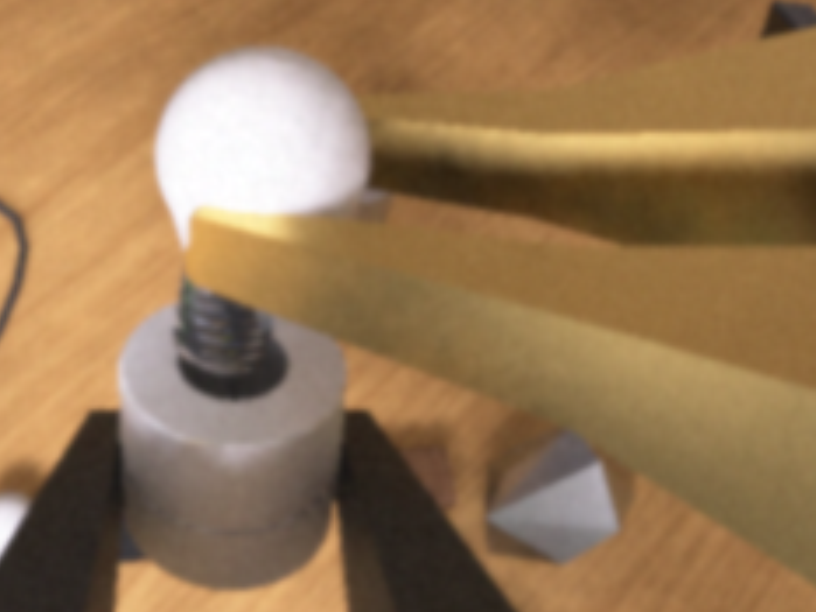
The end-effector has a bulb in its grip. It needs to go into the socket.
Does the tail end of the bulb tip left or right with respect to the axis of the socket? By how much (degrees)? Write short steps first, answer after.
Leading end at (219, 342)
30 mm back along its center line: (269, 120)
If it were straight, that would be at (224, 119)
The difference has a component of 45.2 px right
At about 9.51 px/mm, that's 45.2 / 9.51 = 4.8 mm
Its tail end leans asin(4.8 / 30) = 9° that way, so its leading end points left
Answer: 9 degrees right
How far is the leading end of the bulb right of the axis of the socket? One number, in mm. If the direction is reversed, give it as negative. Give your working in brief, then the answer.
Leading end at (219, 342), socket at (232, 361)
Gap along the axis ≈ 2.6 mm
Pushed straight in, it lands at (218, 359)
Its miss has a component of 14.3 px left
Scale that way ≈ 8.34 px/mm
Offset = 14.3 / 8.34 = 1.7 mm
Answer: -1.7
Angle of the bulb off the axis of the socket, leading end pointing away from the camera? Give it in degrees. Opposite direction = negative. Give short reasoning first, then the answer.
If it were straight, the bulb would be seen about 50° from end-on
It's seen about 52° from end-on
Its tail end leans 52 - 50 = 2° farther from the camera, so its leading end points closer to the camera
Answer: -2
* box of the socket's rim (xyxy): [177, 324, 288, 401]
